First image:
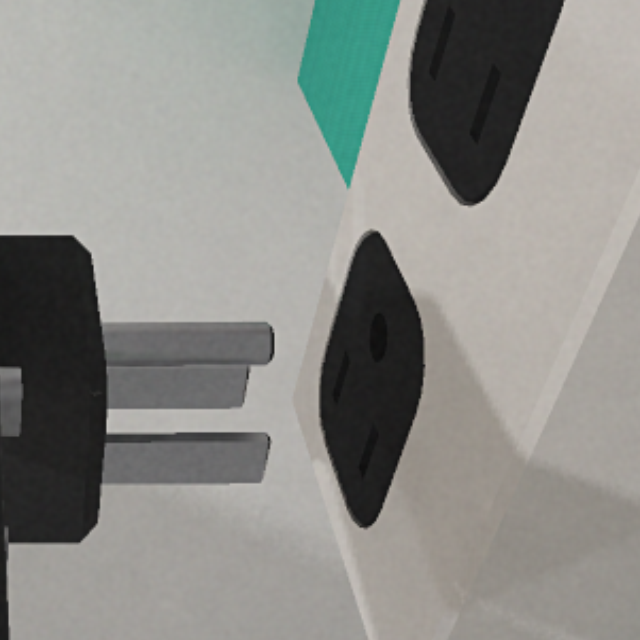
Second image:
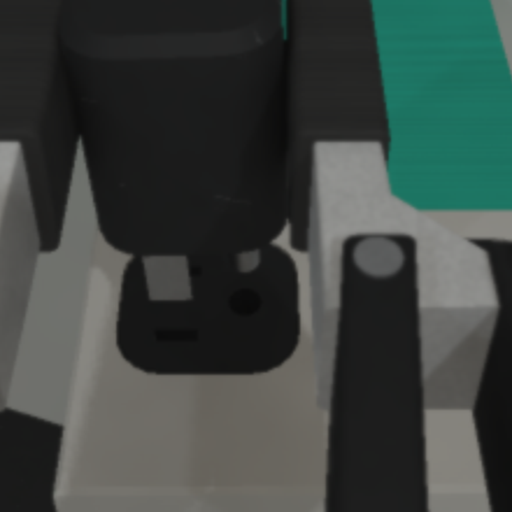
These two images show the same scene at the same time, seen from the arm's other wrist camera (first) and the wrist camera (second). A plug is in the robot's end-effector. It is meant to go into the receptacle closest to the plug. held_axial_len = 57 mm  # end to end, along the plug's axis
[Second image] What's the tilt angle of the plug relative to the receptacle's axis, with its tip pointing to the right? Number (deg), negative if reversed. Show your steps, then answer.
Tip at (206, 263)
30 mm back along its center line: (191, 124)
If it were straight, that would be at (201, 124)
The difference has a component of 10.0 px to the left
At about 7.26 px/mm, that's 10.0 / 7.26 = 1.4 mm
Its back end leans asin(1.4 / 30) = 3° that way, so its tip points to the right
Final answer: 3
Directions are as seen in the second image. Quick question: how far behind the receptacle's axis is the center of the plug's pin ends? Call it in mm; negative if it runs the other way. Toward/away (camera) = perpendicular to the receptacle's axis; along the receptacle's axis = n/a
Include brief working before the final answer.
The second image: tip at (206, 263), receptacle at (209, 302)
The first image: tip at (262, 385), receptacle at (365, 379)
Let g be the gap along the axis, d the offset away from the second image's camera, and s the offset to the right in the second image
s ≈ -0.2 mm
In the second image it looks 5.9 mm out along the axis: 0.6 g + 0.8 d = 5.9
In the first image it looks 10.8 mm out along the axis: 0.94 g + 0.27 d - 0.19 s = 10.8
Solving: g = 11.9 mm, d = -1.5 mm
Final answer: -1.5
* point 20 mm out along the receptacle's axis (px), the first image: (188, 374)
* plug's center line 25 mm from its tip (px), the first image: (36, 386)
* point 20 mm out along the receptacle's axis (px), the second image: (206, 221)
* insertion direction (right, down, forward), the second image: [-0.02, 0.77, 0.64]
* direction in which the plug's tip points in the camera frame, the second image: [0.03, 0.77, 0.63]
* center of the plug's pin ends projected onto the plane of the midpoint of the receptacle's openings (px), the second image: (208, 309)
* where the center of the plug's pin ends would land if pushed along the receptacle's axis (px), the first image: (368, 387)
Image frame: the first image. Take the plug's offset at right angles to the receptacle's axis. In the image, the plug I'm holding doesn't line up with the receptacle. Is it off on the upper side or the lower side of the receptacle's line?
lower
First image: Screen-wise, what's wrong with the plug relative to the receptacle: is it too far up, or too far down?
It's too far down on the screen.
